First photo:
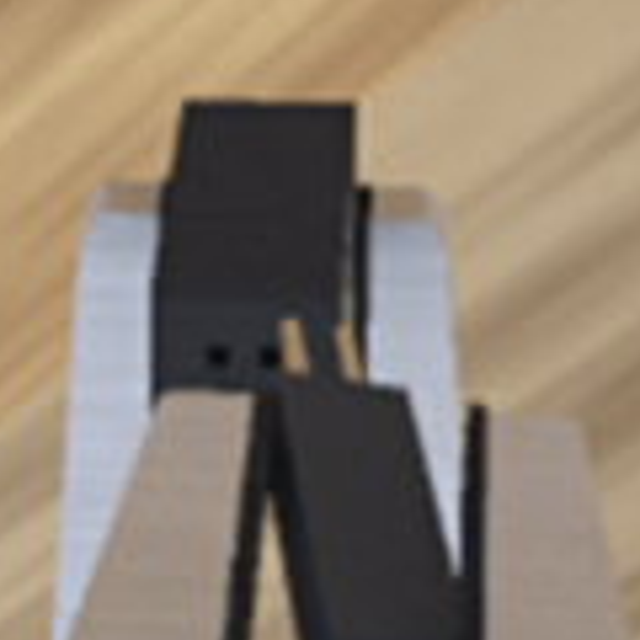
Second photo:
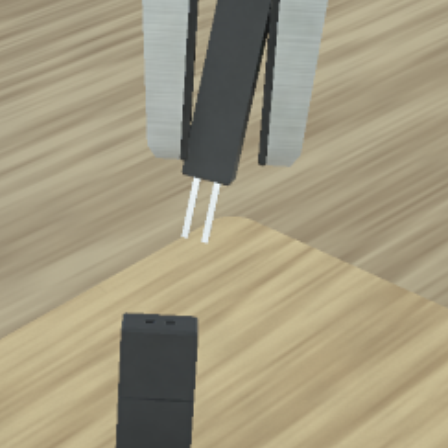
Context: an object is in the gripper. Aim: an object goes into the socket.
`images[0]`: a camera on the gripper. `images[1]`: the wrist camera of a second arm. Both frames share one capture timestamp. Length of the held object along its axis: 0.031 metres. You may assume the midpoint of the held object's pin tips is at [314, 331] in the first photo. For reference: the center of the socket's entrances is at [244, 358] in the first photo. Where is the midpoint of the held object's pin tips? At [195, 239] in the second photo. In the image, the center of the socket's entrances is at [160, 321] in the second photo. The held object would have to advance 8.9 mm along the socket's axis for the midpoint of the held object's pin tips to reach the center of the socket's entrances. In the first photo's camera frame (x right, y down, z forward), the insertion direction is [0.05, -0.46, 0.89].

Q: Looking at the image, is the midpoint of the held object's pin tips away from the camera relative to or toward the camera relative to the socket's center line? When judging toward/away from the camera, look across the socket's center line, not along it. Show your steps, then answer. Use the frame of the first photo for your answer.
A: The first photo: leading end at [314, 331], socket at [244, 358]
The second photo: leading end at [195, 239], socket at [160, 321]
Let g be the gap along the axis, d the offset away from the first photo's camera, and s the offset to the right in the first photo
s ≈ 3.1 mm
In the first photo it looks -1.6 mm out along the axis: 0.45 g + 0.89 d - 0.01 s = -1.6
In the second photo it looks 10.3 mm out along the axis: 0.95 g - 0.3 d - 0.03 s = 10.3
Solving: g = 9.0 mm, d = -6.3 mm
Final answer: Toward
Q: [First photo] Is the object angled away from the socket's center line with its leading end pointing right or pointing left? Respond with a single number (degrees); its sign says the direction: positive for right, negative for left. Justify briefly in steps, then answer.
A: Leading end at [314, 331]
20 mm back along its center line: [362, 546]
If it were straight, that would be at [294, 543]
The difference has a component of 68.9 px right
At about 23.96 px/mm, that's 68.9 / 23.96 = 2.9 mm
Its back end leans asin(2.9 / 20) = 8° that way, so its leading end points left
Final answer: -8
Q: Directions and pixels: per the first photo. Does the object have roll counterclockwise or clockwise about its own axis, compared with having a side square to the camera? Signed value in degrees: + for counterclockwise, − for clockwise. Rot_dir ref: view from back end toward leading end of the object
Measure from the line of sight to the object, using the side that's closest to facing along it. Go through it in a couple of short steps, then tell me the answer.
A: Across its leading end, its midline runs from [279, 326] to [349, 336]
Square to the camera, that would run from [279, 339] to [349, 323]
So it's rolled about 24° clockwise
Final answer: -24
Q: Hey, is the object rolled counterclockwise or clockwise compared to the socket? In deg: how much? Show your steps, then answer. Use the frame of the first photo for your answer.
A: Across its leading end, its midline runs from [279, 326] to [349, 336]
Matched to the socket, that would run from [278, 332] to [350, 330]
So it's rolled about 12° clockwise
Final answer: 12° clockwise
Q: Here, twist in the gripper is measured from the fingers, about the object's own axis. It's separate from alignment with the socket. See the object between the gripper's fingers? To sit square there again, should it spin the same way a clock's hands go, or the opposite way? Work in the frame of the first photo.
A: It should spin the opposite way to a clock's hands, by 9°.
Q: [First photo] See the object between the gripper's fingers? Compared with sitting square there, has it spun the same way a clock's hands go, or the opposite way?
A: It has spun the same way as a clock's hands, by 9°.
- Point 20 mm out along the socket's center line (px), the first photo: [219, 560]
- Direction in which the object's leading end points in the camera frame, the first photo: [-0.09, -0.47, 0.88]
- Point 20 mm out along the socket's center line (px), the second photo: [169, 157]
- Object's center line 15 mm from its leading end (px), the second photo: [221, 118]
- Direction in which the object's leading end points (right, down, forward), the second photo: [-0.20, 0.89, 0.41]
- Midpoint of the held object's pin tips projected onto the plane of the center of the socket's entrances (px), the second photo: [190, 309]
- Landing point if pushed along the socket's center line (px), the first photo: [322, 248]
